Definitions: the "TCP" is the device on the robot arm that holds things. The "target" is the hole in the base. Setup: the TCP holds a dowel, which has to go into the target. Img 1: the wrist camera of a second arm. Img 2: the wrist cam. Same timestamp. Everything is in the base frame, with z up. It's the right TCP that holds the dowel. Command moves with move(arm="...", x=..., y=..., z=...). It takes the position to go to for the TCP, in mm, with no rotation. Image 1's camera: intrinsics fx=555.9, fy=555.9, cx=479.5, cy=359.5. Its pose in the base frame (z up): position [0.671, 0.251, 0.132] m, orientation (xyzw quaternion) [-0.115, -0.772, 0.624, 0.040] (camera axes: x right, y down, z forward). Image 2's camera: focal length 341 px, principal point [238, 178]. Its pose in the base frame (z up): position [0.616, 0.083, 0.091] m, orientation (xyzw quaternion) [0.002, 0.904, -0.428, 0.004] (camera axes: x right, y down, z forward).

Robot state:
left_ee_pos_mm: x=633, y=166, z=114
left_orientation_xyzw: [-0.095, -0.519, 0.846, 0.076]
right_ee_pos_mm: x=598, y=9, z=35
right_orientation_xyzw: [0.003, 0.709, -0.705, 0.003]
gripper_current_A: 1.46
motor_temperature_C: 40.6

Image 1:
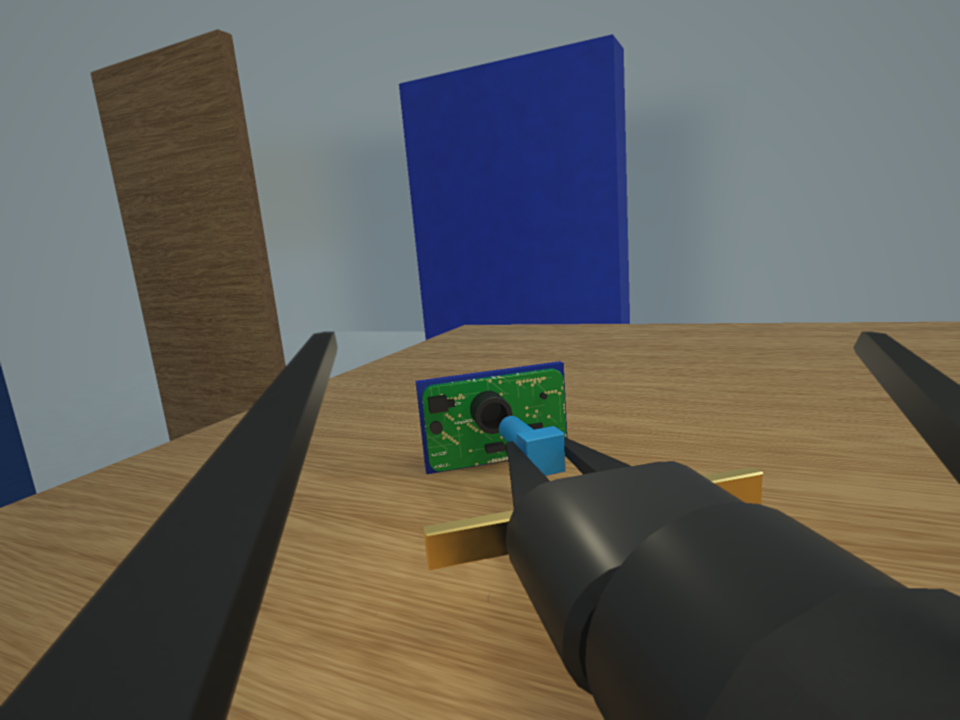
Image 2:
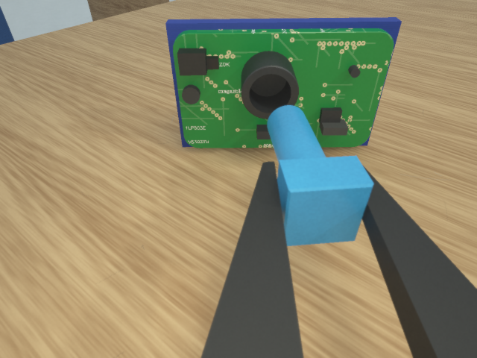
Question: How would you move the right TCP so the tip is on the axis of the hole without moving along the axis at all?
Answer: move(arm="right", x=602, y=9, z=37)
